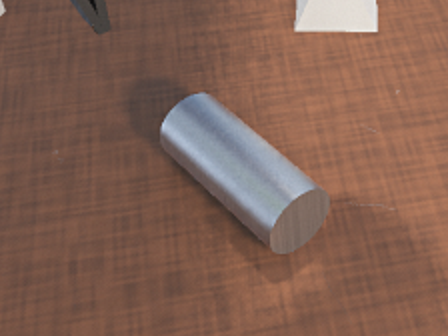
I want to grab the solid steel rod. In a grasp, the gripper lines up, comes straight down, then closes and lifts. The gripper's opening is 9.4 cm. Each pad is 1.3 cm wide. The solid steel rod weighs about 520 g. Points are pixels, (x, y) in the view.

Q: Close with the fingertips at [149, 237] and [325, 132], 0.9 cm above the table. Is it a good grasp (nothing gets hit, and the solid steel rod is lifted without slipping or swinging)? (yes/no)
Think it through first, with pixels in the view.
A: Way in: clear.
The fingers overlap it by 2.4 cm from their tips.
Width at the pads: 3.3 cm
Once gripped, the pads press on it head-on.
Weight: about 520 g
Center of mass: [242, 170], 0.0 cm horizontally from the middle of where it's gripped
The pads can hold that.
Answer: yes
